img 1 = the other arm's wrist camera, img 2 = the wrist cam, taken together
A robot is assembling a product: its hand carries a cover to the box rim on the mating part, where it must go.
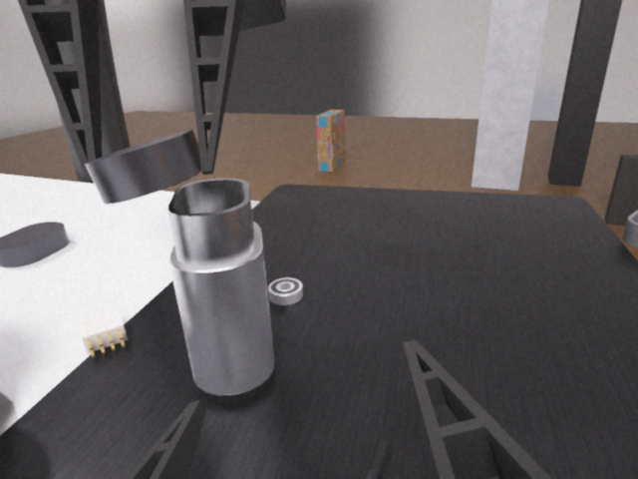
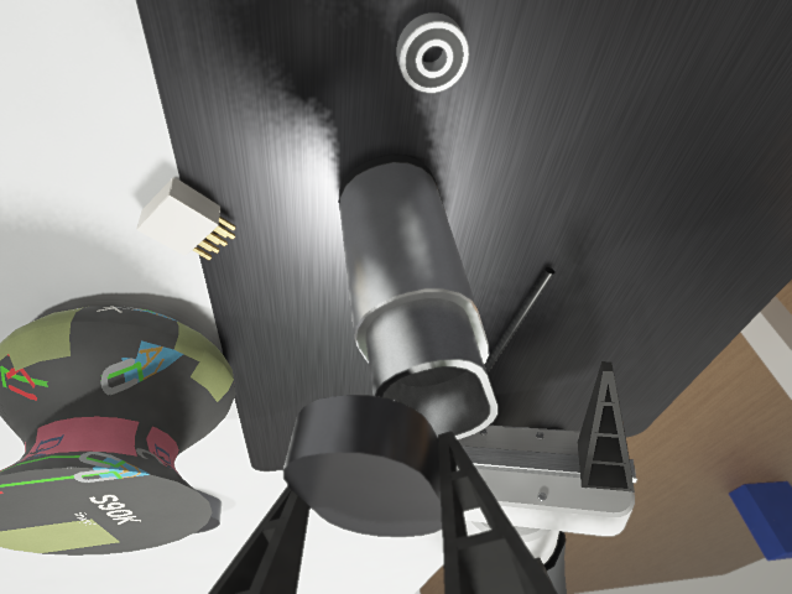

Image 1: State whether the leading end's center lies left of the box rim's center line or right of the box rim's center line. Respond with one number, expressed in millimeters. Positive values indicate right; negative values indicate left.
-20.2

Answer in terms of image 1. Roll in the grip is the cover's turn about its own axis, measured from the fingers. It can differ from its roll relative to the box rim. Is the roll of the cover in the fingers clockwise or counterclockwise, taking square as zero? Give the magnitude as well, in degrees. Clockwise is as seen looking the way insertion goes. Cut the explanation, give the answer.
clockwise, 1 deg

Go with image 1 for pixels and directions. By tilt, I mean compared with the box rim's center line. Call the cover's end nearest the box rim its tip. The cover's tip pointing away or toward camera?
toward

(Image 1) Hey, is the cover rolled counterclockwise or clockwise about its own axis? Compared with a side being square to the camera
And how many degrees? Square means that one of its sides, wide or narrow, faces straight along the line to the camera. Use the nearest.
clockwise, 15 deg
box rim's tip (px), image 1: (210, 194)
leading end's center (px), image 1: (158, 181)
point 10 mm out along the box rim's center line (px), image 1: (207, 172)
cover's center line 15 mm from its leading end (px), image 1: (144, 147)
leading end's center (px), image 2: (376, 446)
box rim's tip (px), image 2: (439, 407)
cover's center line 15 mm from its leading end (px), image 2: (369, 496)
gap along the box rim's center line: 7.3 mm
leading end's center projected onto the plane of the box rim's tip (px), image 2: (373, 424)
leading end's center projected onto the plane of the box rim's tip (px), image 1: (162, 198)
